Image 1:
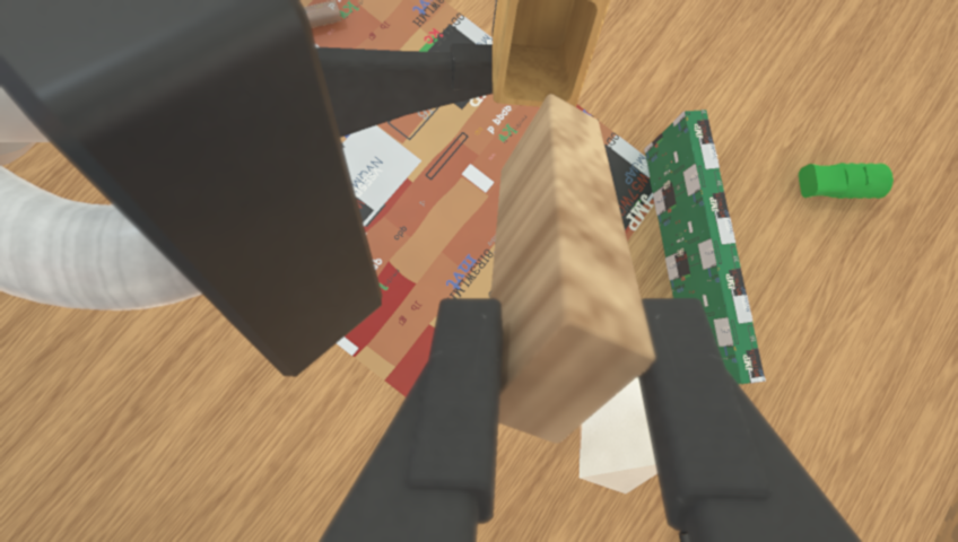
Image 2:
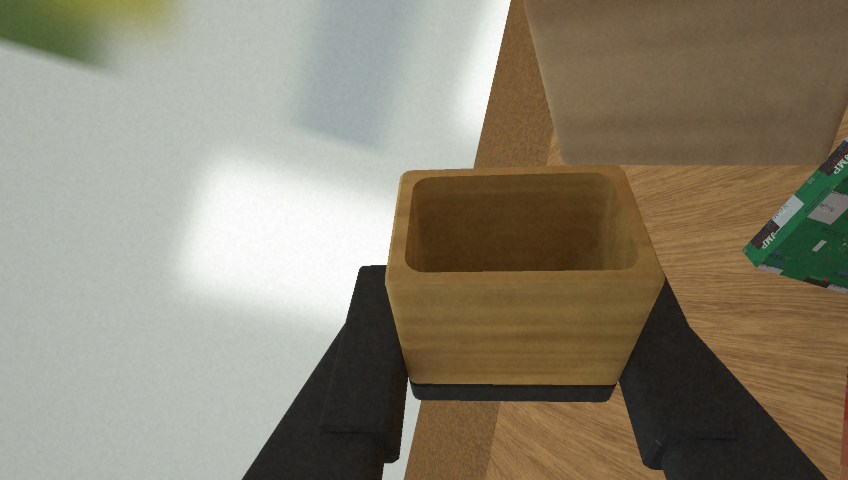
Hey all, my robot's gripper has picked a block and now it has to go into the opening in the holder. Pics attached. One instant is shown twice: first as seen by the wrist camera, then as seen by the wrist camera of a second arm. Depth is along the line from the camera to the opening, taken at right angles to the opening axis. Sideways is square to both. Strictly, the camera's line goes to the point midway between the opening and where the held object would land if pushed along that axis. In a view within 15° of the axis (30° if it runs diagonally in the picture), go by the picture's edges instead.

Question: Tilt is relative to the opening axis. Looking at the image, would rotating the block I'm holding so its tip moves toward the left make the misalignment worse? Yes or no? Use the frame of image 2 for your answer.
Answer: No
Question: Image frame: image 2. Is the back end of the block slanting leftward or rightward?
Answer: It slants leftward.
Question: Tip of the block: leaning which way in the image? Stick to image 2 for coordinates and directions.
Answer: Right
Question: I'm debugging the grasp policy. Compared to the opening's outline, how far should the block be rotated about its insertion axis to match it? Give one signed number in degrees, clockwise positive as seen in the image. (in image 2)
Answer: -21°
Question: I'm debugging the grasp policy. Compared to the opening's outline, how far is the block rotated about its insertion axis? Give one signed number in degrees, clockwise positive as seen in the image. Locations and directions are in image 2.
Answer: 21°
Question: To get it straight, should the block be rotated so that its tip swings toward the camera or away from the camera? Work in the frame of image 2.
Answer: Toward the camera
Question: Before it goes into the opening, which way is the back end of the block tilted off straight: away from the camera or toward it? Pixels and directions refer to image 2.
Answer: The back end is tilted 11° toward the camera.
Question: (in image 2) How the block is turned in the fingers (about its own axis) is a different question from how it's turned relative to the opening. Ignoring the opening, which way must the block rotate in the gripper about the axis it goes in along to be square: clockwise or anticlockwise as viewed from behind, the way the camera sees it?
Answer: anticlockwise
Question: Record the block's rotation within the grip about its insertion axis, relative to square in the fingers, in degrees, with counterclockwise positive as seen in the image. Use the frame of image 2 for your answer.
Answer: -31°
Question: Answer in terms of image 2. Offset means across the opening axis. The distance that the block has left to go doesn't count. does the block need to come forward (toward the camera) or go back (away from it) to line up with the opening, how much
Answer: forward, 7.8 mm
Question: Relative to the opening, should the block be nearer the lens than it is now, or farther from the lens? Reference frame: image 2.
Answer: Nearer
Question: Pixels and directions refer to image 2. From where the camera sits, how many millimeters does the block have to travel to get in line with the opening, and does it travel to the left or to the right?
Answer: 14.3 mm, to the left
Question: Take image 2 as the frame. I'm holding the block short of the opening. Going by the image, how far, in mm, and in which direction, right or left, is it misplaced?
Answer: 14.3 mm, right
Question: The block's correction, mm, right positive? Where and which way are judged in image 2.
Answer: -14.3 mm
